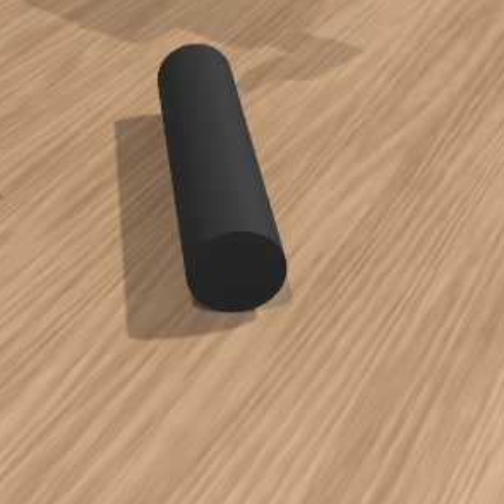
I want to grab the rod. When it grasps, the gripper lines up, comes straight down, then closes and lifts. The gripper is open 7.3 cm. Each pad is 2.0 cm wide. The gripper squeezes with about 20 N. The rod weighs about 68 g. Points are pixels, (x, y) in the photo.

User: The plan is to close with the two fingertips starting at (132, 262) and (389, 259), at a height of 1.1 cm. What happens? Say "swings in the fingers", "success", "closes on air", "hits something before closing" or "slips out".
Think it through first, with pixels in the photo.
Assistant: Way in: clear.
The fingers overlap it by 1.7 cm from their tips.
Width at the pads: 2.8 cm
Once gripped, the pads press on it head-on.
Weight: about 68 g
Center of mass: (212, 160), 5.5 cm horizontally from the middle of where it's gripped
The pads can hold that.
Answer: success
